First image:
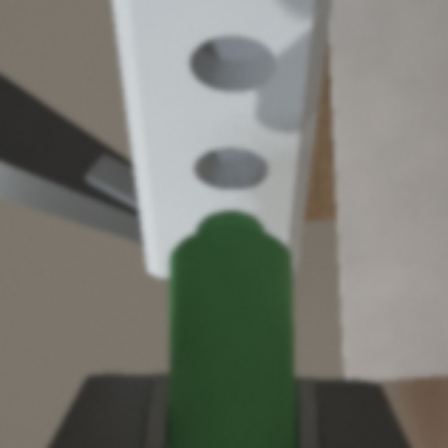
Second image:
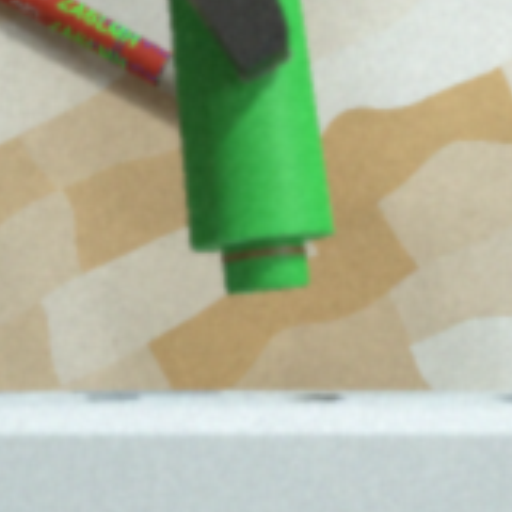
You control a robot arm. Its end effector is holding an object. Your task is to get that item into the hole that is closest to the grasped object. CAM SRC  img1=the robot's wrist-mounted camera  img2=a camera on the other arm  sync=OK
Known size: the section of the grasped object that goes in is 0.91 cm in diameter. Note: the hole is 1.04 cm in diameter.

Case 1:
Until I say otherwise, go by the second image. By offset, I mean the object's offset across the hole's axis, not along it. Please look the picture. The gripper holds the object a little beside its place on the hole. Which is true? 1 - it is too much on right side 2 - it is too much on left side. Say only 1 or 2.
2

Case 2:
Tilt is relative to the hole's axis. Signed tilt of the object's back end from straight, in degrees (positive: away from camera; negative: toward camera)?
+2°

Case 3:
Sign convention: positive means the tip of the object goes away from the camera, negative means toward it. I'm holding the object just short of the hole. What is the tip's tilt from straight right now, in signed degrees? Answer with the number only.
-2

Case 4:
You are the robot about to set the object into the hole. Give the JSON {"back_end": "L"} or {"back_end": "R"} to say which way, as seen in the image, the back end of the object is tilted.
{"back_end": "L"}

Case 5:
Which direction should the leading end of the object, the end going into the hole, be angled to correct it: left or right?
left

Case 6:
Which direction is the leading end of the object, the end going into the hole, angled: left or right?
right
